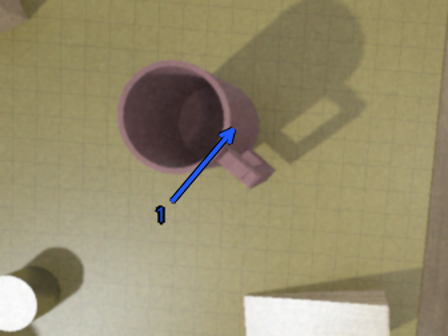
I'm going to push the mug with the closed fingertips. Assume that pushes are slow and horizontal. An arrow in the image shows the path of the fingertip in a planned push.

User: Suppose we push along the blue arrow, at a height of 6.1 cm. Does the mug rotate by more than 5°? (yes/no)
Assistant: yes
